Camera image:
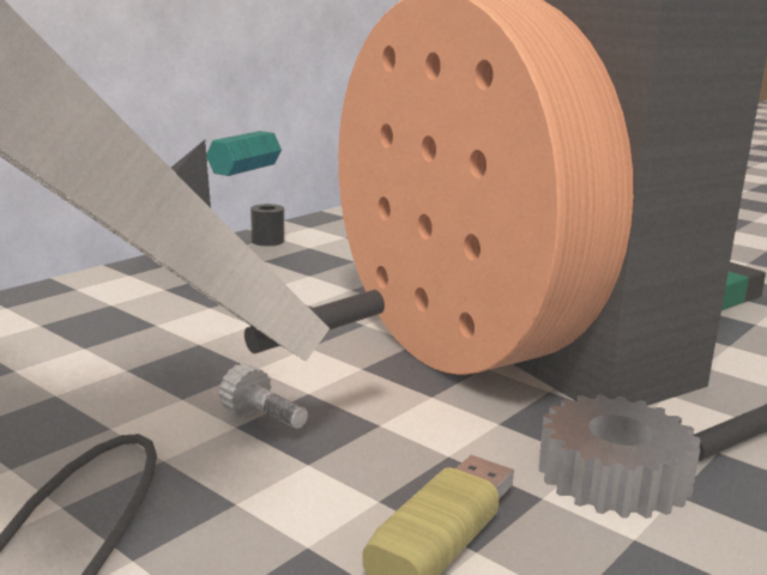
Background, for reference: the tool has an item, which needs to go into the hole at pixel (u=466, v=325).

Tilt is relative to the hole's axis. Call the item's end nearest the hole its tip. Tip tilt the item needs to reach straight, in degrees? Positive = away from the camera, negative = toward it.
-6°
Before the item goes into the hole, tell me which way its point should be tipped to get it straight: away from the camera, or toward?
Toward
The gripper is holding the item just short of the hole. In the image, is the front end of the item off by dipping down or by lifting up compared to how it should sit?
up
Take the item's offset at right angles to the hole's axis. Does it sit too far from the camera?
No.
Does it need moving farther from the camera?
Yes.
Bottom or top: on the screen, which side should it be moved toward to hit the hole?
bottom
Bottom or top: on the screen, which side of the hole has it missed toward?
top
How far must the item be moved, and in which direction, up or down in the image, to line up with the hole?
12 mm down
